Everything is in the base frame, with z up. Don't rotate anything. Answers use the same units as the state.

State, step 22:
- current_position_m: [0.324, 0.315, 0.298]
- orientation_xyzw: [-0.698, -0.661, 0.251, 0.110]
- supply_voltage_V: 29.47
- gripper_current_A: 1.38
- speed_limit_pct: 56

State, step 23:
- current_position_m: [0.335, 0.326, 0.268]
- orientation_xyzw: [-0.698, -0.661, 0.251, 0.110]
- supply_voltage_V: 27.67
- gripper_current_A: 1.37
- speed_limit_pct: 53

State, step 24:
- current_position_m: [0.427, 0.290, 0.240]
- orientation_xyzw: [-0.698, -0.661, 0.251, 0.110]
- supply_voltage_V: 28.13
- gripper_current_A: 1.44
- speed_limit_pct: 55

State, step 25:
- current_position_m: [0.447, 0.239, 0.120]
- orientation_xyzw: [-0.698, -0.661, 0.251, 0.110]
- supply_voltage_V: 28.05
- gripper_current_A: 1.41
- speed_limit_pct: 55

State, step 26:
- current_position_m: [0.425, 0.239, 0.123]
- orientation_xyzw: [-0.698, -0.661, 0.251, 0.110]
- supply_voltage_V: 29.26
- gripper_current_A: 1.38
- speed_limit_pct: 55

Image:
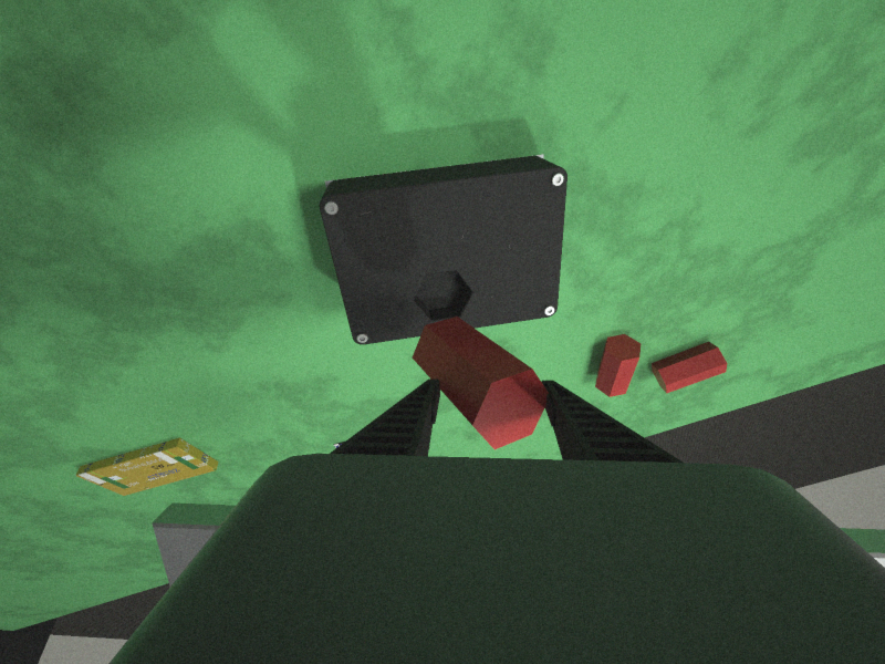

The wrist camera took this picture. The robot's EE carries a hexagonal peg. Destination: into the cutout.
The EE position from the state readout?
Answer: [0.425, 0.239, 0.123]

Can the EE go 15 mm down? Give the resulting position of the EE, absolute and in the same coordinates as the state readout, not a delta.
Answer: [0.425, 0.239, 0.108]

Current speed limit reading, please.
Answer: 55%

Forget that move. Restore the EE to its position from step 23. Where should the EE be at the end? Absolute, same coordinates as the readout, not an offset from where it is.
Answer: [0.335, 0.326, 0.268]
